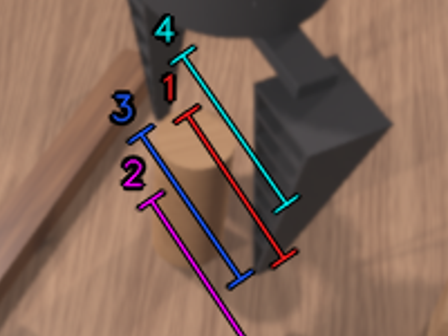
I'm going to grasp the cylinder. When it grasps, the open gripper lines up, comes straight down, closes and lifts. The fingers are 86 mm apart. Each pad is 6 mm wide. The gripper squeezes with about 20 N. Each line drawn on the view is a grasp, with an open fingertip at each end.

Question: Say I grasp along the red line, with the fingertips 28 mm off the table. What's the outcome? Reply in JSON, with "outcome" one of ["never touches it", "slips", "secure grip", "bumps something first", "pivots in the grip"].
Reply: {"outcome": "slips"}
